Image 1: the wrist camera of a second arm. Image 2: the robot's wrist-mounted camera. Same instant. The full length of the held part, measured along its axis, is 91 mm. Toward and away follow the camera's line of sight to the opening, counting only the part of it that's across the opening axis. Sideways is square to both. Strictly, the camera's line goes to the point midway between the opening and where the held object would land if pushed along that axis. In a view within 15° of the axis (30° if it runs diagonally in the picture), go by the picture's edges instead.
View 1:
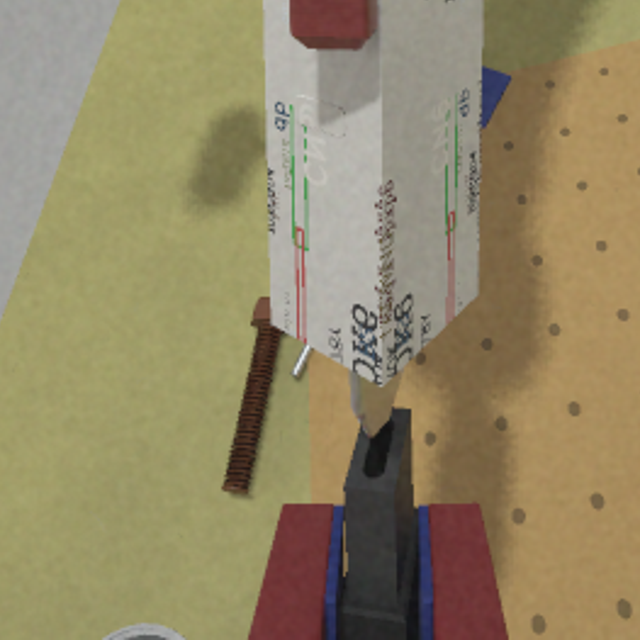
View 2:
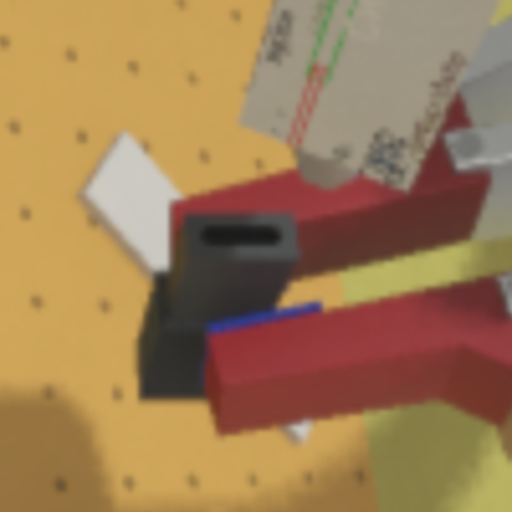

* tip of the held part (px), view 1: x=377, y=426
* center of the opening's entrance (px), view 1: x=379, y=445
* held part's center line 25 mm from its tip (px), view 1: x=377, y=271
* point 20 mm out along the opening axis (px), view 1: x=375, y=333
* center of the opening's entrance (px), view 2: x=241, y=234
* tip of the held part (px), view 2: x=317, y=182
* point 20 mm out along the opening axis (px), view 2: x=267, y=161
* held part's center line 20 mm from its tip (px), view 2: x=350, y=97
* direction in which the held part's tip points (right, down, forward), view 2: [0.00, 0.43, 0.90]
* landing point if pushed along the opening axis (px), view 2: x=299, y=223
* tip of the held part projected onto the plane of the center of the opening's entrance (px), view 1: x=380, y=495

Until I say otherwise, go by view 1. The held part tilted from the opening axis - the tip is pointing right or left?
left

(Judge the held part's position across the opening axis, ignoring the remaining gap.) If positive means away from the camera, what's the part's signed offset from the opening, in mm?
-9.2 mm

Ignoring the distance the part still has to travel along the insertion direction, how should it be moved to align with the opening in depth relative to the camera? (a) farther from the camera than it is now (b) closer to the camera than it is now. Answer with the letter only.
a

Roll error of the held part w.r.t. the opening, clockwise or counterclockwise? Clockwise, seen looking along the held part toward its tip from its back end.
clockwise

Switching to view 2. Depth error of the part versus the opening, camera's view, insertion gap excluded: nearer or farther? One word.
farther

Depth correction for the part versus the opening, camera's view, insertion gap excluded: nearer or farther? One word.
nearer
